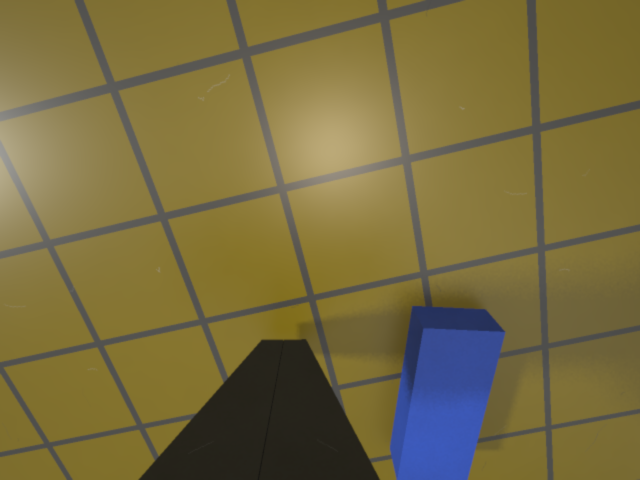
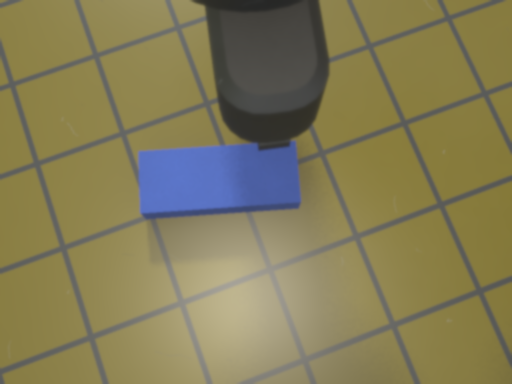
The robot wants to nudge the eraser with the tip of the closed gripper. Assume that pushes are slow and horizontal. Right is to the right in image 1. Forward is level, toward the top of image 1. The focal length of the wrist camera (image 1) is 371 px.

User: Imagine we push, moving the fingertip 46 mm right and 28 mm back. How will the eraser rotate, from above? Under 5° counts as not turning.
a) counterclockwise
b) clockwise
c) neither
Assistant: a
